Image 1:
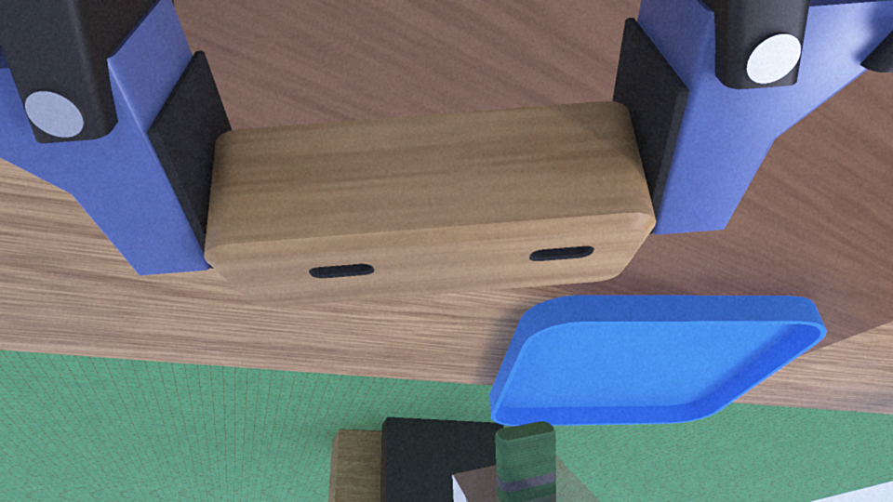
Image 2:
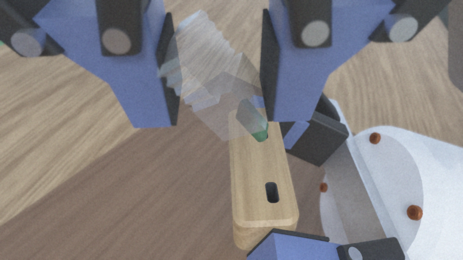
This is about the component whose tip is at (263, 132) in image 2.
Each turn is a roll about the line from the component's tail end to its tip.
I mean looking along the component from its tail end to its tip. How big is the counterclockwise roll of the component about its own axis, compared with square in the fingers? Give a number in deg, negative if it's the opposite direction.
-17
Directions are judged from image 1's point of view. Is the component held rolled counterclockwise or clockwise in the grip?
counterclockwise
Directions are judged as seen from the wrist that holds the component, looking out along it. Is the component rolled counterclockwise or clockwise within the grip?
clockwise
